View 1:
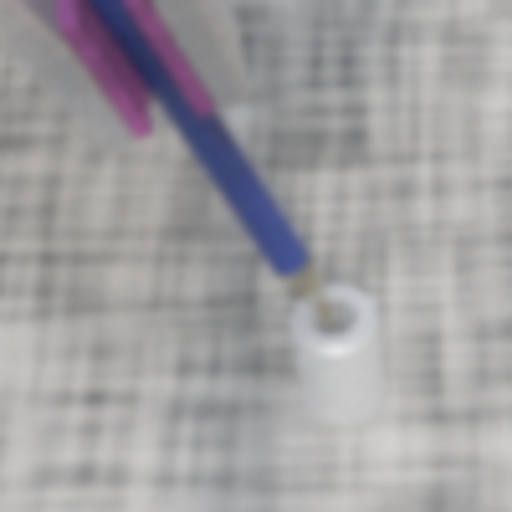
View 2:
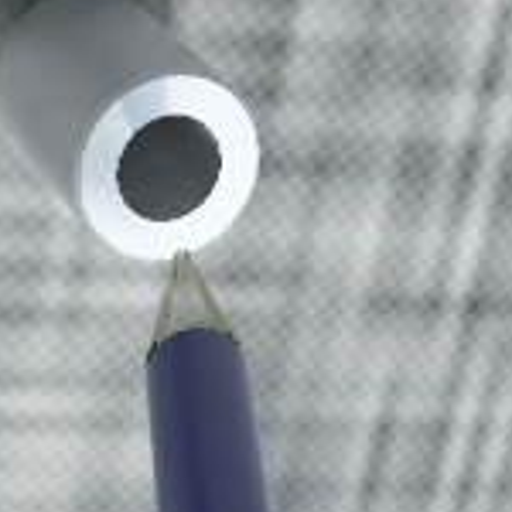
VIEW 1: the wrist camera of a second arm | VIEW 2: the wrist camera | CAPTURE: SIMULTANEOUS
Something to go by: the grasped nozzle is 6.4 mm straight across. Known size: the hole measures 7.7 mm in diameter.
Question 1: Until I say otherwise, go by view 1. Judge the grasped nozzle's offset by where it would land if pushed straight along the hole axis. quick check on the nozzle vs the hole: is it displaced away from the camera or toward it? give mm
toward the camera, 5.1 mm
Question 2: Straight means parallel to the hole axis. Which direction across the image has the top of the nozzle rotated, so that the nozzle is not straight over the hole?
Left
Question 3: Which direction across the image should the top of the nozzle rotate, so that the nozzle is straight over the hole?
Right
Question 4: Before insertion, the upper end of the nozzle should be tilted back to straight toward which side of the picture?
Right
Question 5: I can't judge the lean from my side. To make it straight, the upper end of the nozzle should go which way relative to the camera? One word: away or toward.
away
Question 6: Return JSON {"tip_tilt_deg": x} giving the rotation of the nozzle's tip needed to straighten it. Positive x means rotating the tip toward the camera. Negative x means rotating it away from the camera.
{"tip_tilt_deg": 2}
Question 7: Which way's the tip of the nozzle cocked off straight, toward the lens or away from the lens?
Away
